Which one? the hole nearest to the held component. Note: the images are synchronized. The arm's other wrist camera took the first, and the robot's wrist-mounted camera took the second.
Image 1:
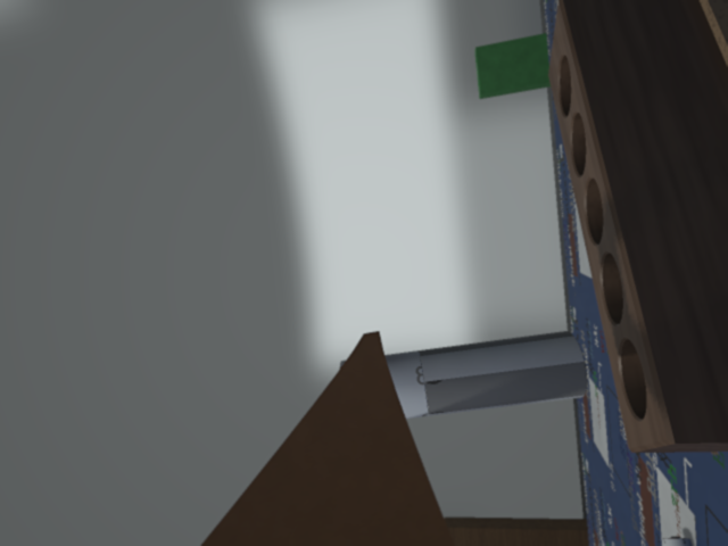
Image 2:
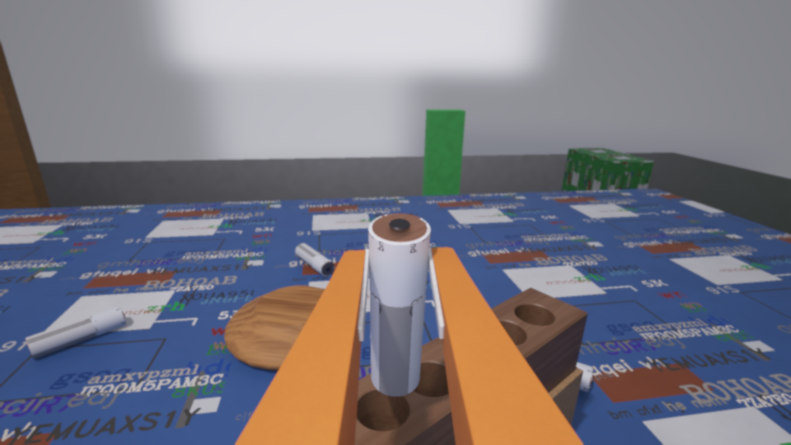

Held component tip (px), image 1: (574, 363)
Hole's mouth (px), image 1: (631, 378)
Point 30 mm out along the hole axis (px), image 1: (516, 383)
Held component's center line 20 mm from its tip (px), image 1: (501, 372)
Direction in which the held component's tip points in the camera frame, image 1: [0.99, -0.14, -0.07]
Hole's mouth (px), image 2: (382, 407)
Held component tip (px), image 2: (395, 376)
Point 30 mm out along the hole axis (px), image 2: (383, 343)
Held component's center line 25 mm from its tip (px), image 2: (396, 327)
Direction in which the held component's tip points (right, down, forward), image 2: [-0.02, 0.86, 0.50]
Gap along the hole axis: 14.0 mm
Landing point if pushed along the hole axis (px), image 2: (394, 405)
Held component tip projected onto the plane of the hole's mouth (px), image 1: (629, 360)
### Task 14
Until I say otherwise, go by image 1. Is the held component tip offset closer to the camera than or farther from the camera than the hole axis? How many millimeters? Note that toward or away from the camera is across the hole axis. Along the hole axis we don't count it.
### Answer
1.1 mm closer
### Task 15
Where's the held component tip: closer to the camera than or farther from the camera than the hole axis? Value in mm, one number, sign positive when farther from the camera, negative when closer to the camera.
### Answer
-1.1
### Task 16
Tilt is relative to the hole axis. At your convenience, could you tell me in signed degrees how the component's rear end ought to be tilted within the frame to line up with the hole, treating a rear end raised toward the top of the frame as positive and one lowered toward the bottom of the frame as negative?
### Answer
+4°
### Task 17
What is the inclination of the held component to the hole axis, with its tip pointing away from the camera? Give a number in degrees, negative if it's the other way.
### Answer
+8
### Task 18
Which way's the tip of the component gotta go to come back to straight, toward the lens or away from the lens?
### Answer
Toward
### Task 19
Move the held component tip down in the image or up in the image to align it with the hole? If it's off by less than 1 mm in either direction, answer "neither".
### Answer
Down
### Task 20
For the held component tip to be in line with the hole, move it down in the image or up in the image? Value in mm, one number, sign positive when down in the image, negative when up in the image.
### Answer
+4.8
